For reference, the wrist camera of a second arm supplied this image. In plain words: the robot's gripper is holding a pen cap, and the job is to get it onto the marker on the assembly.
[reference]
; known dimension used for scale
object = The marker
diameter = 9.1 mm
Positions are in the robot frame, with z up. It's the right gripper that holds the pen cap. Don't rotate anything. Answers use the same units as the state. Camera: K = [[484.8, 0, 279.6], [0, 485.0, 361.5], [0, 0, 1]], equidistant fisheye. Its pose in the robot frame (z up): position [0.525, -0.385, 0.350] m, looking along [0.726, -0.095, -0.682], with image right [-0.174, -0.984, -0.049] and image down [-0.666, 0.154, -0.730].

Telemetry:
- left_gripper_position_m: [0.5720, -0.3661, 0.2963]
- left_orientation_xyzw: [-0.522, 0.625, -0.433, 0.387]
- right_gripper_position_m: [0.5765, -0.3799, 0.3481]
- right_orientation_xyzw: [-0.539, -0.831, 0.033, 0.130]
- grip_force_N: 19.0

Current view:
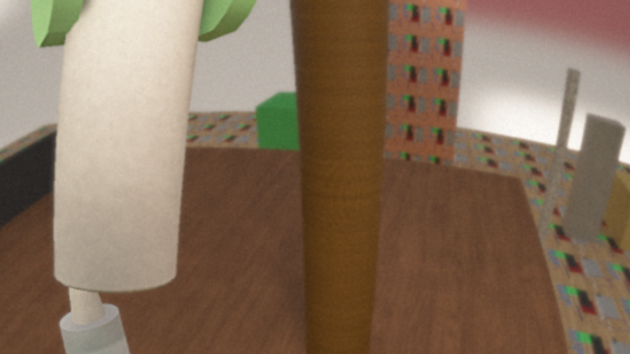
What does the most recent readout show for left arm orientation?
[-0.522, 0.625, -0.433, 0.387]
